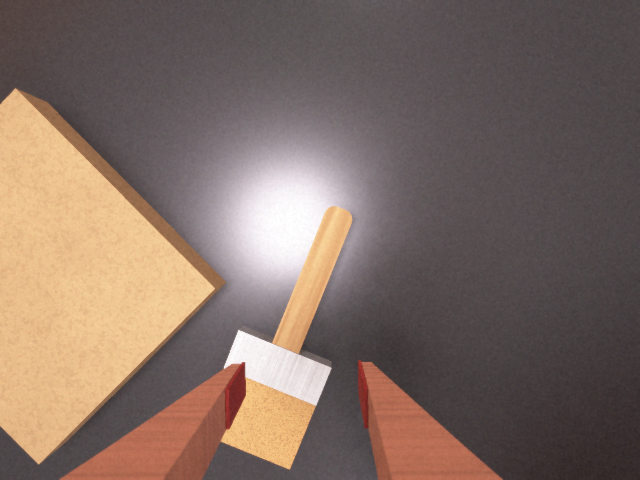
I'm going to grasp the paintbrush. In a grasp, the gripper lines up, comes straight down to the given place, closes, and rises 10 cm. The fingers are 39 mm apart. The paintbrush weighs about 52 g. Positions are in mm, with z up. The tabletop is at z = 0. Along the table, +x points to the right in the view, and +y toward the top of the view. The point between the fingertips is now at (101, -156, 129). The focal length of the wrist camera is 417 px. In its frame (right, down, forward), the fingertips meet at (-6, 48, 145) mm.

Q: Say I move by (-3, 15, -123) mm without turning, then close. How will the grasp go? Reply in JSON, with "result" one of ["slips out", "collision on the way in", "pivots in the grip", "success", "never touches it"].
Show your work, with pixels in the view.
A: Open fingertips: (278, 286) and (339, 285)
Their height above the table: 6 mm
Way in: clear.
The fingers overlap it by 6 mm from their tips.
Width at the pads: 23 mm
Once gripped, the pads press on it head-on.
Weight: about 52 g
Center of mass: (281, 357), 50 mm horizontally from the middle of where it's gripped
The pads can hold that.
Answer: {"result": "success"}
